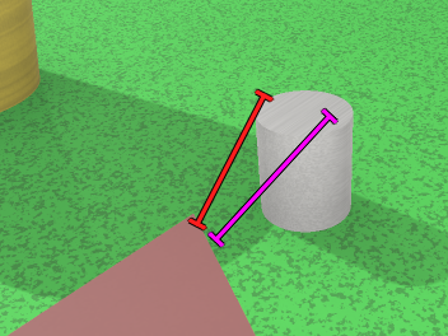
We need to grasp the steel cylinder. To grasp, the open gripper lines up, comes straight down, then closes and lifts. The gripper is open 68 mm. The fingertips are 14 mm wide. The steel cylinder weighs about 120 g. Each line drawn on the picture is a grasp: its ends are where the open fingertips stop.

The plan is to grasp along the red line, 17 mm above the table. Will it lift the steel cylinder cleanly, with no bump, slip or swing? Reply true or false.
false
